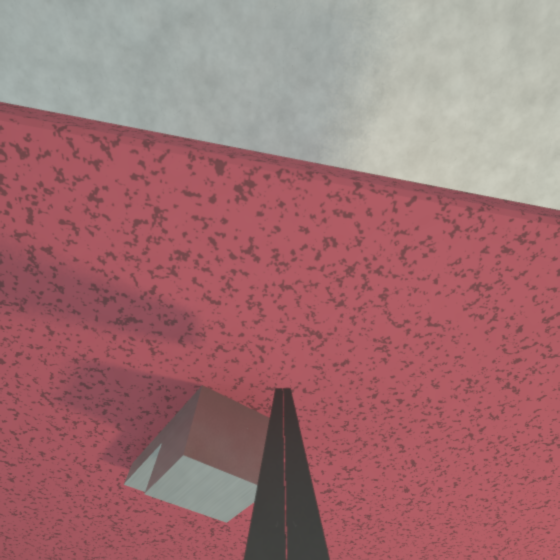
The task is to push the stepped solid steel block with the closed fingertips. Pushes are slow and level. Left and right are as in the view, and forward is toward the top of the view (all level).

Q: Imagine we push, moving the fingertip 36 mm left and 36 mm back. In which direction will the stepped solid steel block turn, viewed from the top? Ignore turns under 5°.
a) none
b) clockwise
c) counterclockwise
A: c
